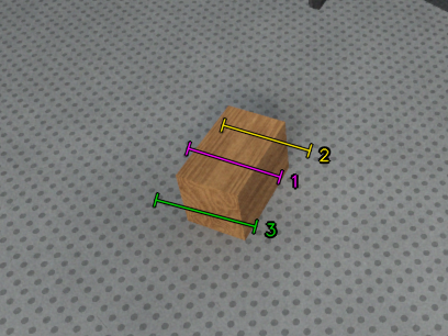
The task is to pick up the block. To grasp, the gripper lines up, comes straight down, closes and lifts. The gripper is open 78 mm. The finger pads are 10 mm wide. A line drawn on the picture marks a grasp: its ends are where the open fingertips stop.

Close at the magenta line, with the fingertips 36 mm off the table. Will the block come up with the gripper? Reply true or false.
true
